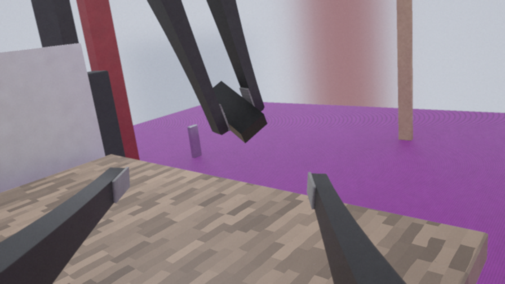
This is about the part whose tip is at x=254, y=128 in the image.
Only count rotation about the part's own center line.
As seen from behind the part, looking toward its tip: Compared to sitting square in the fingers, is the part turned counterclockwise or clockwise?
Clockwise
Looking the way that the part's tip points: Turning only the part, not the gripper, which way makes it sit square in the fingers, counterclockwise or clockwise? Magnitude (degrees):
16° counterclockwise
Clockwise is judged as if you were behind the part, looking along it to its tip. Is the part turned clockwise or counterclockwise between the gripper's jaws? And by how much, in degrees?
16° clockwise
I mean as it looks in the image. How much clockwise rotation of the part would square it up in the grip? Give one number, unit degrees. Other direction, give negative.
16
